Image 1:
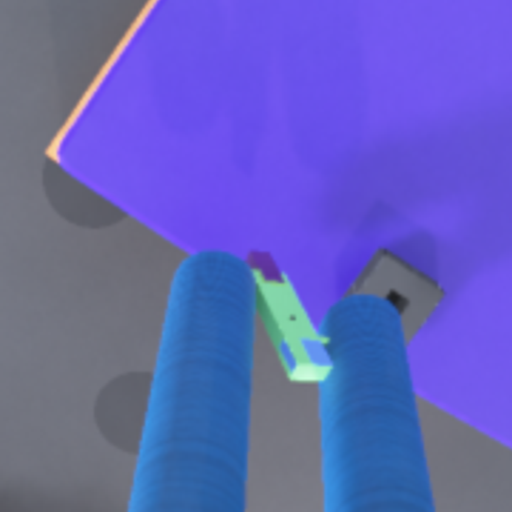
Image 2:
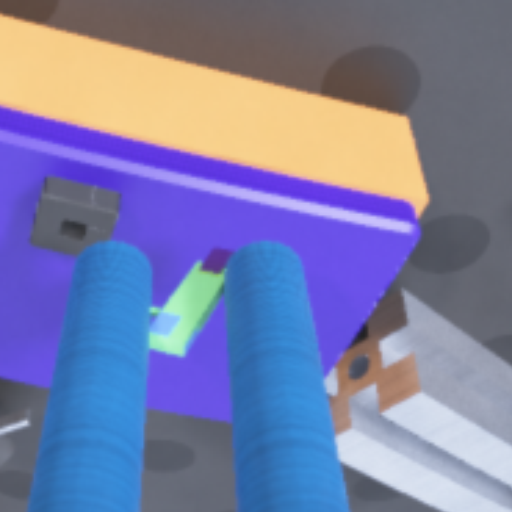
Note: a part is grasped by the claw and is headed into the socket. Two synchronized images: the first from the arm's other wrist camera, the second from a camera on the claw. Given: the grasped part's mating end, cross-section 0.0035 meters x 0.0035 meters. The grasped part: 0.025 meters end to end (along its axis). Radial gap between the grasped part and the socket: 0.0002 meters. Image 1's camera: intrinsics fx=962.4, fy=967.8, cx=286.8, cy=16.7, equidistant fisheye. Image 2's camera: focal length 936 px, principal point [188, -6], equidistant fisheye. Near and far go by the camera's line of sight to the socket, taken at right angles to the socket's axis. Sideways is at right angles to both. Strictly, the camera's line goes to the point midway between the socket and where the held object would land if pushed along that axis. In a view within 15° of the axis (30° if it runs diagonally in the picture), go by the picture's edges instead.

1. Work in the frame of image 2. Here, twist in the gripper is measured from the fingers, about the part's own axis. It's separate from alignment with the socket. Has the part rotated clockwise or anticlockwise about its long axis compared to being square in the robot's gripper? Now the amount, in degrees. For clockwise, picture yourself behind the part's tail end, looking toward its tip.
Can't tell exactly from this view: somewhere between 16° clockwise and 16° anticlockwise. I'd look again from closer, or from another side.

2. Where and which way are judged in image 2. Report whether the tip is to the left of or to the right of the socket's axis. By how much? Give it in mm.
Right, 24.8 mm

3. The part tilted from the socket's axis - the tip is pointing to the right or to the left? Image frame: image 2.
Right

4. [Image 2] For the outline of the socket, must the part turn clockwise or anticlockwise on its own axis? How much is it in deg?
Hard to tell from this view: probably between 38° clockwise and 6° clockwise. I'd look again from closer, or from another side.

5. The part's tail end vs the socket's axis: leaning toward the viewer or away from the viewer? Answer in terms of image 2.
Toward

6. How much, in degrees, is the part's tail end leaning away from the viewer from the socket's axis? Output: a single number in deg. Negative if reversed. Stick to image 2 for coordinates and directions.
-15

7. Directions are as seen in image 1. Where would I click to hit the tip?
[255, 259]

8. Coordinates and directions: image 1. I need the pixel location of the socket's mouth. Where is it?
[394, 305]

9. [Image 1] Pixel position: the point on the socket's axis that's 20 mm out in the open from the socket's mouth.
[423, 351]

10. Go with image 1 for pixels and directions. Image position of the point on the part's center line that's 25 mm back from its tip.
[310, 370]

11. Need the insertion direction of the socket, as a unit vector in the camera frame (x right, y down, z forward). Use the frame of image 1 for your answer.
[-0.10, -0.05, 0.99]

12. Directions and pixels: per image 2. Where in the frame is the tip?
[224, 257]

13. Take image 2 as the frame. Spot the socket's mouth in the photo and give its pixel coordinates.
[72, 230]

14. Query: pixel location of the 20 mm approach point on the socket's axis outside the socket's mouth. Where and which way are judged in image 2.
[58, 325]

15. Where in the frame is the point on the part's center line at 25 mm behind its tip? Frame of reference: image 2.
[166, 342]

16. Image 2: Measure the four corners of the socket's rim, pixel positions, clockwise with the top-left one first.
[63, 219], [87, 225], [82, 241], [58, 235]

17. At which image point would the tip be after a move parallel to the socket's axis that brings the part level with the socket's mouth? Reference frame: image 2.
[224, 242]

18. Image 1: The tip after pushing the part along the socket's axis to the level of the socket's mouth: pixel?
[254, 253]

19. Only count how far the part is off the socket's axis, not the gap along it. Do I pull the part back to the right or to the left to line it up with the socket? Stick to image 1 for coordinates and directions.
right

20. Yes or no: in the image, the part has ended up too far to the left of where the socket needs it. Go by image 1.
Yes
